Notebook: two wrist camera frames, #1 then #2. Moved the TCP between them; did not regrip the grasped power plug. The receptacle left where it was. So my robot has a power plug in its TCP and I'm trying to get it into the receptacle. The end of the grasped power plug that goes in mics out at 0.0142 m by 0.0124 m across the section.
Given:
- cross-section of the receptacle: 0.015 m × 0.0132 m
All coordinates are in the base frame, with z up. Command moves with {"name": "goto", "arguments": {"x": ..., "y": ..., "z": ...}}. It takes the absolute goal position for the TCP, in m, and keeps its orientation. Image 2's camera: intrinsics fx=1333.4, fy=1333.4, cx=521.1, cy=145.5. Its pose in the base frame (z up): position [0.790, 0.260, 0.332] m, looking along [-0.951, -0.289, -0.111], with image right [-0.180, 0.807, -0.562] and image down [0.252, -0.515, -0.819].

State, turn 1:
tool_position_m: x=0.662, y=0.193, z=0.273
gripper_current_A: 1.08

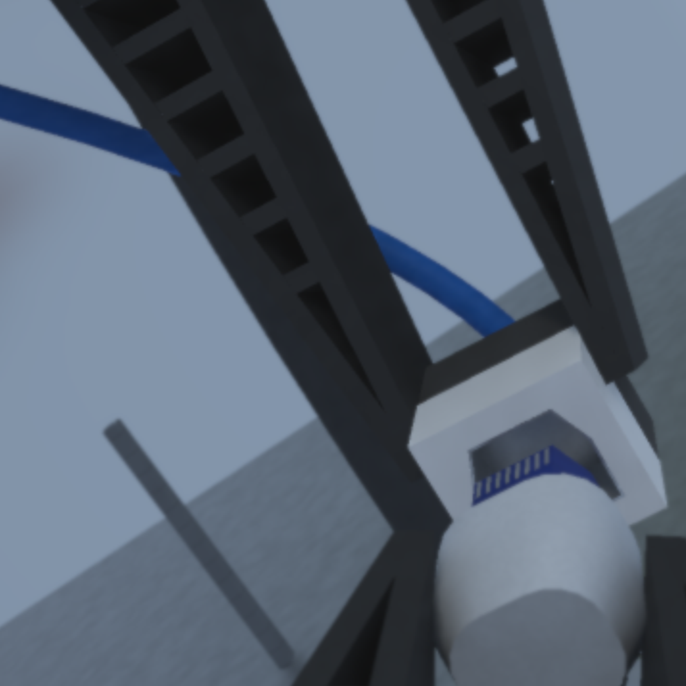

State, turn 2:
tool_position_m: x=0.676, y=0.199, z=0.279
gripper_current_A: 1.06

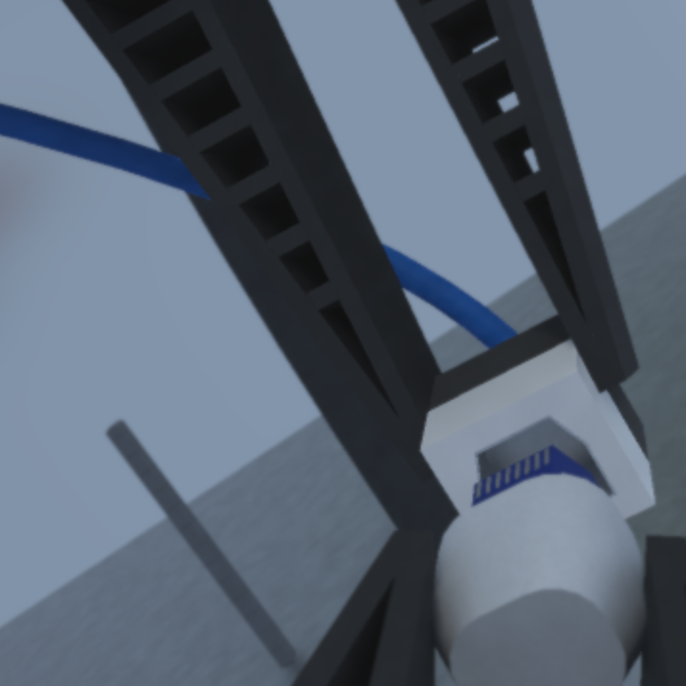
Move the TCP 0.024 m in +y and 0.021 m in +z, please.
{"name": "goto", "arguments": {"x": 0.676, "y": 0.223, "z": 0.300}}
